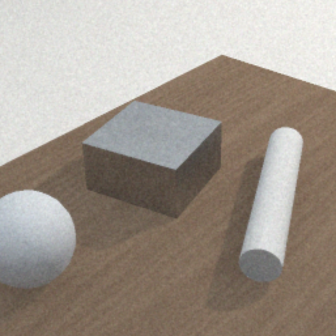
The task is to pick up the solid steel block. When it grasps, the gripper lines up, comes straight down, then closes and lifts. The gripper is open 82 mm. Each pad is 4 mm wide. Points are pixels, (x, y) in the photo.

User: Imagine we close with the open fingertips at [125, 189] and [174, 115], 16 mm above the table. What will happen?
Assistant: It's held firmly, and lifts cleanly.
